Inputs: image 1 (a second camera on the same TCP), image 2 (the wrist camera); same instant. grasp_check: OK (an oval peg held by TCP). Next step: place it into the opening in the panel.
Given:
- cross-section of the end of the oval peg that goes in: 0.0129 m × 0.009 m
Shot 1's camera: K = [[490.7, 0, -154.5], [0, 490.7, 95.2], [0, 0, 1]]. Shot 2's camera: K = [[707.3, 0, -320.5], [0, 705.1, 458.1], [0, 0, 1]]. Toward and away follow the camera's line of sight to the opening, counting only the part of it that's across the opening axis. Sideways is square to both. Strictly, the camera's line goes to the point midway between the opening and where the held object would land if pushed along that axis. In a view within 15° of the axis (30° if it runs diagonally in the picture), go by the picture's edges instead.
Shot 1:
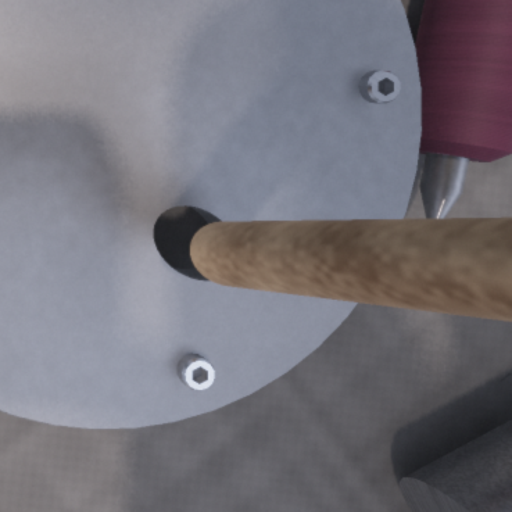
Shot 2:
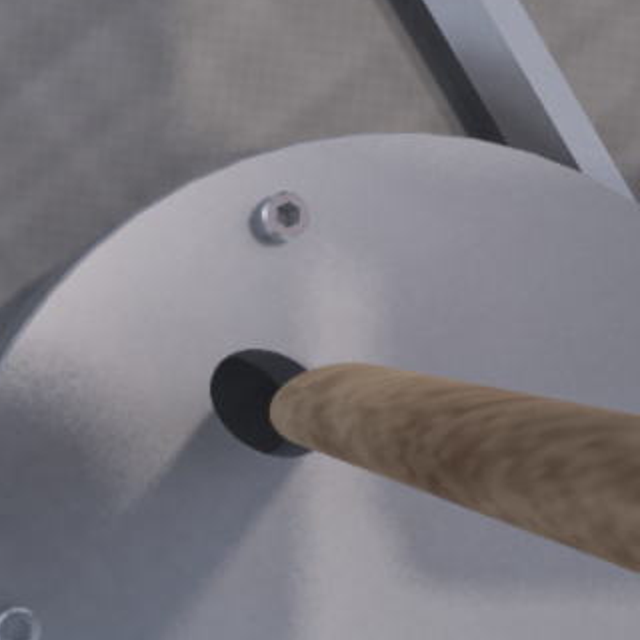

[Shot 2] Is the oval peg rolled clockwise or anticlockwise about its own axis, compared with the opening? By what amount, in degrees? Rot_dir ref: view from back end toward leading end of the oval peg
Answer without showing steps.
anticlockwise, 33°
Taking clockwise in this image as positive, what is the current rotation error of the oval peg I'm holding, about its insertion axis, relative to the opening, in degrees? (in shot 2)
-33°
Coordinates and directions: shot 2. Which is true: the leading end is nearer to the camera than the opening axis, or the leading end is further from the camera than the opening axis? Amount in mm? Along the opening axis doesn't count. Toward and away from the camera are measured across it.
further, 1 mm
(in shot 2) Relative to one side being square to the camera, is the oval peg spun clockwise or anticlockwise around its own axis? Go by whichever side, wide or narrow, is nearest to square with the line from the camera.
anticlockwise
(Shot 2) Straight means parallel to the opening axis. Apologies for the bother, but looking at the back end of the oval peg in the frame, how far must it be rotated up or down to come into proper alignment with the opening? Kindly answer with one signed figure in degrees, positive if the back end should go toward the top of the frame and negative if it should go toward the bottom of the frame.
+15°
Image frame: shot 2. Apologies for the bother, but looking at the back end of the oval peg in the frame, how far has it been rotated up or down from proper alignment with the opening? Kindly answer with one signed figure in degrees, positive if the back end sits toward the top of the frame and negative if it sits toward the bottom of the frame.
-15°
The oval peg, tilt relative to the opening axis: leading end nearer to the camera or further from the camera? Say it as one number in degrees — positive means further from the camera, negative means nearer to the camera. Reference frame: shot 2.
11
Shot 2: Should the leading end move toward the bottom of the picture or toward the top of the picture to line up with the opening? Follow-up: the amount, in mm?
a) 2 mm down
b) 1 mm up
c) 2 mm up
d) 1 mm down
b
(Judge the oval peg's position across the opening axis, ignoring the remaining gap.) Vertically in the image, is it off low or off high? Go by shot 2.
Low
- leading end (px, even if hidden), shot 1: (224, 253)
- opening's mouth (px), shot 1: (195, 243)
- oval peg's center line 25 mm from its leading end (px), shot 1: (455, 265)
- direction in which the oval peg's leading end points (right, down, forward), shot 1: [-0.17, 0.26, 0.95]
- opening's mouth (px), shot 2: (271, 403)
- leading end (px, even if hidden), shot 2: (336, 405)
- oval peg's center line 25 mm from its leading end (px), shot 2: (605, 481)
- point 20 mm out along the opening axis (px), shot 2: (476, 386)
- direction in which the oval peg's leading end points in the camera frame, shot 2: [0.16, -0.28, 0.95]
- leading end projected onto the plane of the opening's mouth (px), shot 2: (278, 409)
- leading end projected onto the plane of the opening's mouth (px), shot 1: (190, 239)
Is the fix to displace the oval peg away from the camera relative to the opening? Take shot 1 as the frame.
Yes
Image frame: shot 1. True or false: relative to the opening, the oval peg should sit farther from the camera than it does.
True
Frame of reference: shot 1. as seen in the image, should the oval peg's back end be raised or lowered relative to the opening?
it should be lowered.
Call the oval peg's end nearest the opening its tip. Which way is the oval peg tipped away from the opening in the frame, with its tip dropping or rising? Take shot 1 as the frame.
dropping
